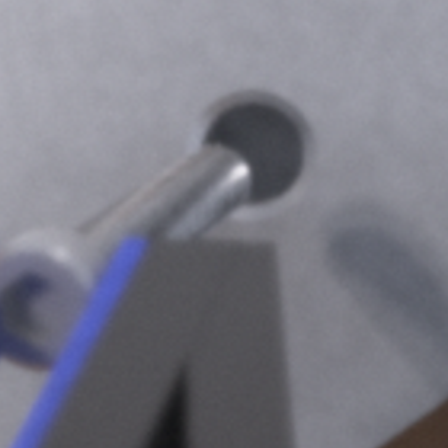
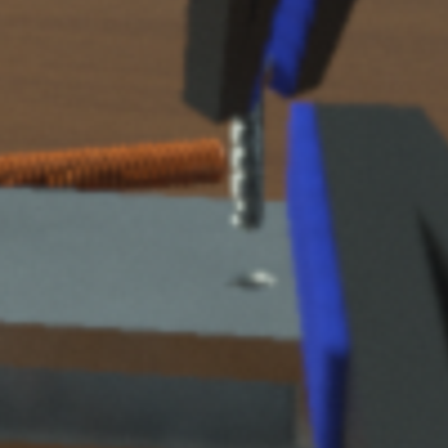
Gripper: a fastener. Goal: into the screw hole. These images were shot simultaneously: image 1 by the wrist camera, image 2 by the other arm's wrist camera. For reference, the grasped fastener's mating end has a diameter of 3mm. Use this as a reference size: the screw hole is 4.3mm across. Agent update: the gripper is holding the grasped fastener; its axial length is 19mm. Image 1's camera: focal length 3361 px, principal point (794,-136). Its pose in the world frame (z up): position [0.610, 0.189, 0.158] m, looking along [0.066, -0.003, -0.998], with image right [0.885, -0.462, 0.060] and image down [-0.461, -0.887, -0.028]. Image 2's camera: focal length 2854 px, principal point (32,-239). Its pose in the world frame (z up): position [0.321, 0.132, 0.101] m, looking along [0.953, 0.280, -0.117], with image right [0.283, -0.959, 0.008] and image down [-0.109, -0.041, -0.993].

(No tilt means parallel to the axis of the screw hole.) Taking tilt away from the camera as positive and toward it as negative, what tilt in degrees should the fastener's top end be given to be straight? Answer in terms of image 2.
+16°
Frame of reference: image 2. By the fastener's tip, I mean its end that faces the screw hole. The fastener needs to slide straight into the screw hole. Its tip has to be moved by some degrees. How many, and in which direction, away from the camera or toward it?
16 degrees, toward the camera.
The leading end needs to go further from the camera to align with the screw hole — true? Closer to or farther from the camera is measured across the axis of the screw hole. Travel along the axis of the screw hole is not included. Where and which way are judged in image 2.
yes
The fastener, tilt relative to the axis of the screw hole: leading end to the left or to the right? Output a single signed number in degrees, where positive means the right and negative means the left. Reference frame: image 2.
+1
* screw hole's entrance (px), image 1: (251,155)
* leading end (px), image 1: (216,180)
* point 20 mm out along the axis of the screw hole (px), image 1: (194,187)
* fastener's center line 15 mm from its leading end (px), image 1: (75,278)
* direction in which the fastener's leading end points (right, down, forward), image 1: [0.16, -0.14, 0.98]
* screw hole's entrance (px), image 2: (248,280)
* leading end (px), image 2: (249,224)
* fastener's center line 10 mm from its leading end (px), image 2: (249,137)
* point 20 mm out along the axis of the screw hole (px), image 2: (251,84)
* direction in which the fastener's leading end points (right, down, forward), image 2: [0.02, 0.92, 0.39]
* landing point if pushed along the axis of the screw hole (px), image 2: (248,283)
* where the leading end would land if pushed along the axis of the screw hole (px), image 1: (232,170)
